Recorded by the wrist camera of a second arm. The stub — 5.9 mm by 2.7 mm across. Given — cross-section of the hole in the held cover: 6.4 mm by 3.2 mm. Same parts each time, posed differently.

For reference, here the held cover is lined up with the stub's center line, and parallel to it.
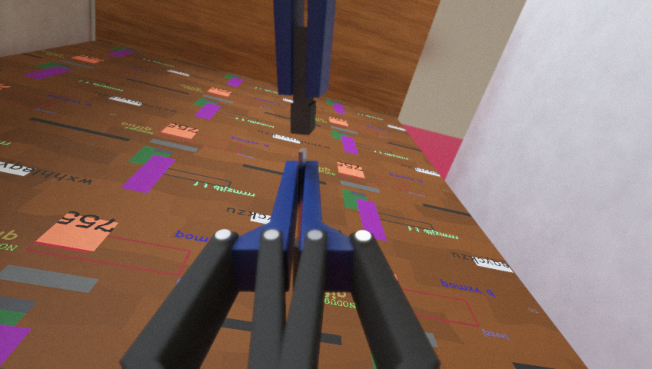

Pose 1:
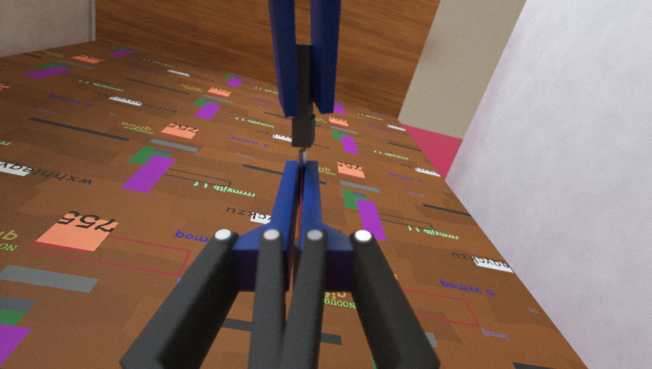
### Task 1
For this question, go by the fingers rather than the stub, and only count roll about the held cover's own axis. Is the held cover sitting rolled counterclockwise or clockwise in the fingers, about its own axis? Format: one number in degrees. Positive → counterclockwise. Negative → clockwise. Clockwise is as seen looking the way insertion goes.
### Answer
-21
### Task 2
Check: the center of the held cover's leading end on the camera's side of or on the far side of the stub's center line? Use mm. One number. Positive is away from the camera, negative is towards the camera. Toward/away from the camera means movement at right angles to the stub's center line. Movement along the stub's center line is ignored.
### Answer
1.3
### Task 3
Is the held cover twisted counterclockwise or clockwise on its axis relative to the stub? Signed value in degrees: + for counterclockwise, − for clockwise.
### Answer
3

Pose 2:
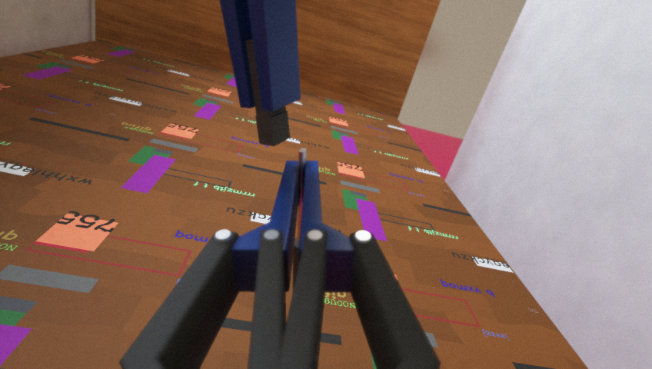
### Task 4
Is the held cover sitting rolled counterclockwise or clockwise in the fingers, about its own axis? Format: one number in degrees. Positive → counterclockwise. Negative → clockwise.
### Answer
0
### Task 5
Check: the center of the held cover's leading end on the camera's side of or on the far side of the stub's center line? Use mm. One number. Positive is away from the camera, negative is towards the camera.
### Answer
-0.1
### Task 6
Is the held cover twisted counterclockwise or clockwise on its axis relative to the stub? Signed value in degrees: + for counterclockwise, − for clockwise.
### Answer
-20

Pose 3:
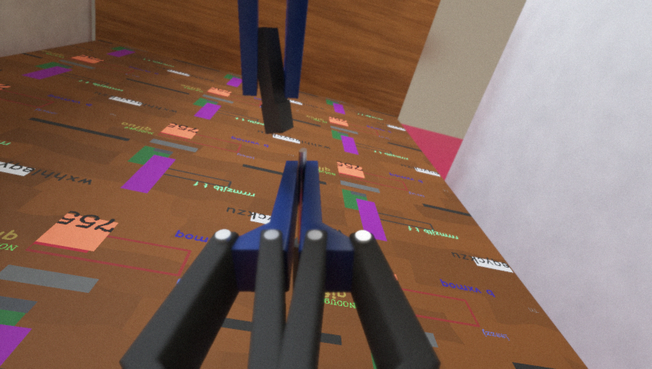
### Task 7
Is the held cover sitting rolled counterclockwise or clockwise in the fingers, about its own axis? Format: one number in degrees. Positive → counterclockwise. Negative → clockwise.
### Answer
-29
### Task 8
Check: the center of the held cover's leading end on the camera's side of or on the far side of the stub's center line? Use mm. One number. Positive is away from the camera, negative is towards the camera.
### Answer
2.1
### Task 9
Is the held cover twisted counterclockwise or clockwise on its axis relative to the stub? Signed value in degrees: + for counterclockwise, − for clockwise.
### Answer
-9

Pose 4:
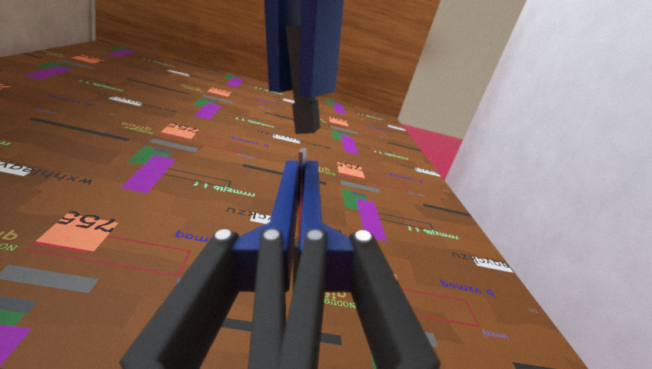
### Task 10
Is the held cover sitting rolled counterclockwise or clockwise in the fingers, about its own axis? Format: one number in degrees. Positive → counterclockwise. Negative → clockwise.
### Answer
19
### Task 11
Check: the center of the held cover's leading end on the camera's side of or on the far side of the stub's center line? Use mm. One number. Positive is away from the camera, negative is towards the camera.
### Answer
-1.2
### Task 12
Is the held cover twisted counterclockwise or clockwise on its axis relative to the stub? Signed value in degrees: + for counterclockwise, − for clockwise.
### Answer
-2

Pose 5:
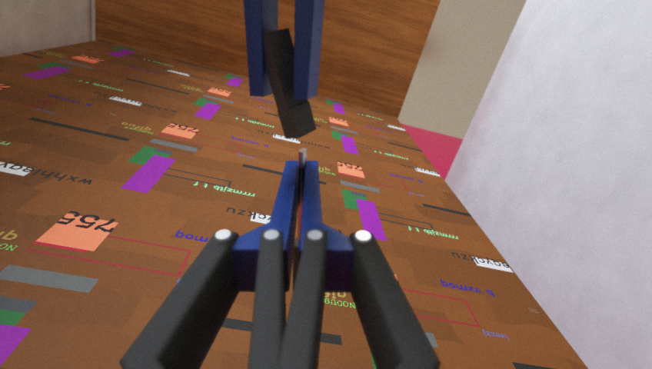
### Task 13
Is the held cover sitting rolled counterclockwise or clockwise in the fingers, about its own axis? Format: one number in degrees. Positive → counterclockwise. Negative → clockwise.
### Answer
-27
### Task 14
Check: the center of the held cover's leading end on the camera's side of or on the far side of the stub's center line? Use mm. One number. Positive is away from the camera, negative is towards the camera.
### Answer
-3.2
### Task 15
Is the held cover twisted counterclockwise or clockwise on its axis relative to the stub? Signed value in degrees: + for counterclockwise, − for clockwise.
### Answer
-27

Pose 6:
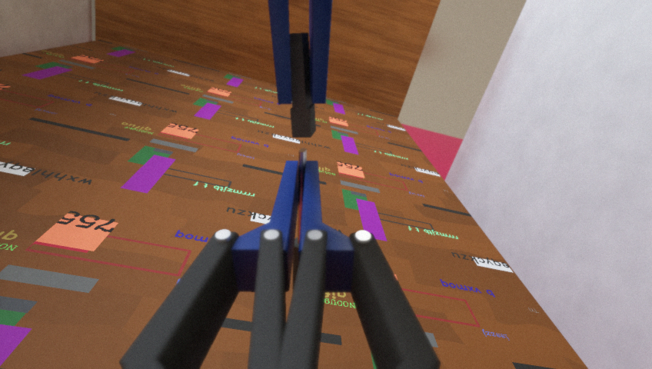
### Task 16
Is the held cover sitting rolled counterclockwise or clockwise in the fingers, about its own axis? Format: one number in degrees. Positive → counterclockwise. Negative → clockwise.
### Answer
-15
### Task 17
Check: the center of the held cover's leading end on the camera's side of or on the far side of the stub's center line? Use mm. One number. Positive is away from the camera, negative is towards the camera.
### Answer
2.8
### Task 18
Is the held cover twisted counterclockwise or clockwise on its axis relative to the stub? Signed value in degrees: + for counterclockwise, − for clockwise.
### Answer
1
